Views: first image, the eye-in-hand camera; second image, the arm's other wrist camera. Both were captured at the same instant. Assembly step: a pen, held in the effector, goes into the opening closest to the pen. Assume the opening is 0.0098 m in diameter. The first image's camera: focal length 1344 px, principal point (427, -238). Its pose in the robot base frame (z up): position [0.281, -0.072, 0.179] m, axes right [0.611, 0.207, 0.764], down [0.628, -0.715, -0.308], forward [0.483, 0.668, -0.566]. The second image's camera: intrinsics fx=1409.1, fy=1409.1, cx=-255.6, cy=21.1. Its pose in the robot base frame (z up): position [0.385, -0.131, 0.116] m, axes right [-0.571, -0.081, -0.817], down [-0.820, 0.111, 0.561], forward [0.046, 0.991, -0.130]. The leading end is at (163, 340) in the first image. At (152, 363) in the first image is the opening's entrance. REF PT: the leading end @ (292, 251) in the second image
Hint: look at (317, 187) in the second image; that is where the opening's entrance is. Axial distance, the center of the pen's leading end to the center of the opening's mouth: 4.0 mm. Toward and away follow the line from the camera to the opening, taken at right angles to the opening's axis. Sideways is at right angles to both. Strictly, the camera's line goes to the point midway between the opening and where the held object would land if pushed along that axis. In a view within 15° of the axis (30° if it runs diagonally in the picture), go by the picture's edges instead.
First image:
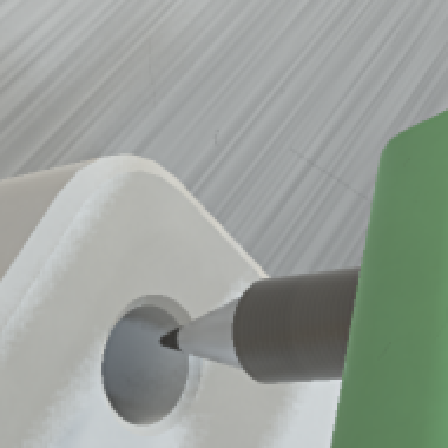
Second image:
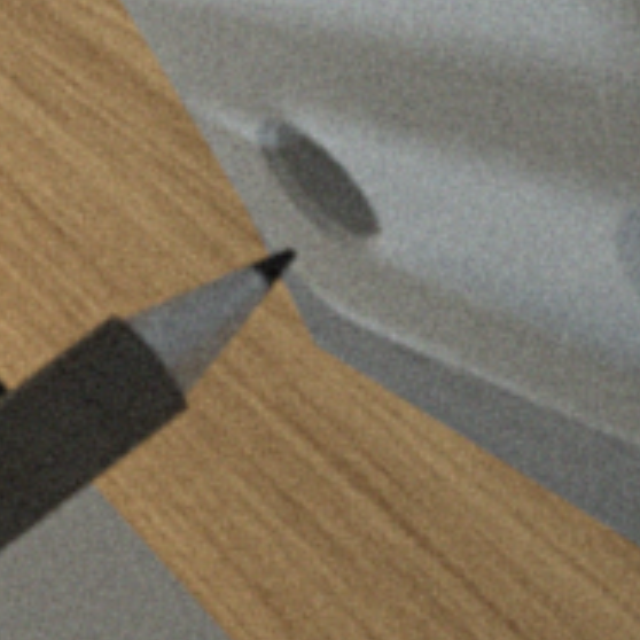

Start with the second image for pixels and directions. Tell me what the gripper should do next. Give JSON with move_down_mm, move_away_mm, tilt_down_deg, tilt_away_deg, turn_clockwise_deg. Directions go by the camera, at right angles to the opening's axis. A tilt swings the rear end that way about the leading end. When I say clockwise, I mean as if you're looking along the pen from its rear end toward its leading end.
{"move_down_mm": -2.4, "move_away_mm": -1.4, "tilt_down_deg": 0, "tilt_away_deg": 0, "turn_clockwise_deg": 0}
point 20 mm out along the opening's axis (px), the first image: (315, 350)
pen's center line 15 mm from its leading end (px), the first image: (285, 328)
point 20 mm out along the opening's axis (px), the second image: (93, 356)
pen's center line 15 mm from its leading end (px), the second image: (125, 378)
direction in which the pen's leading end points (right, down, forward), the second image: [0.82, -0.56, 0.13]
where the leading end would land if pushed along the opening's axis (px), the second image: (336, 218)
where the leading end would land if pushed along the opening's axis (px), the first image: (133, 343)
